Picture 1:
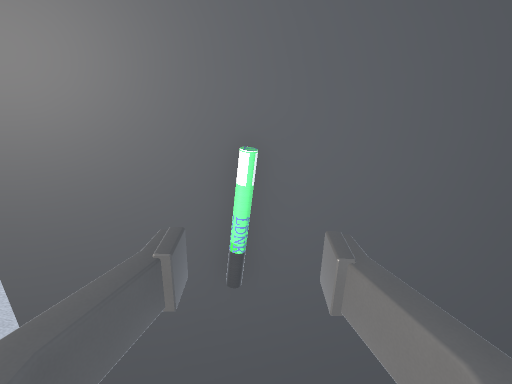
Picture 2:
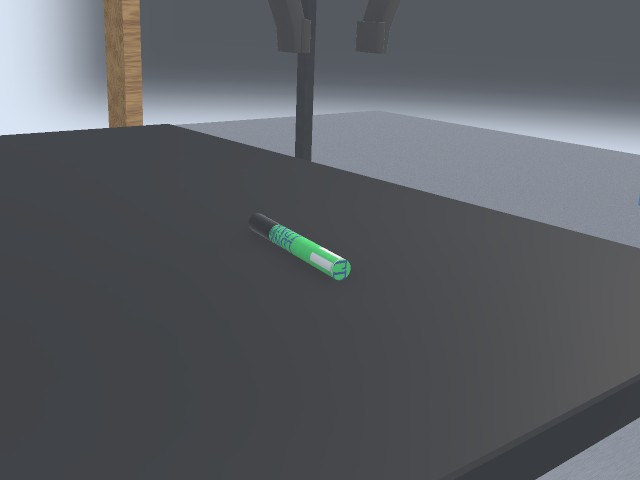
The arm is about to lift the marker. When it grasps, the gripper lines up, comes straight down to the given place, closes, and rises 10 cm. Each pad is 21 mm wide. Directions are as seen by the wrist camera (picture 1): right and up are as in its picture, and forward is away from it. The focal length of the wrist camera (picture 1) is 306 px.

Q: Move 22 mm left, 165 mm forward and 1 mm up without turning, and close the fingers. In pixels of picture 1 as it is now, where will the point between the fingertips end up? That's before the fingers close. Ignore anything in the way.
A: (232, 218)

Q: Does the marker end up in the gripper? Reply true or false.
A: true
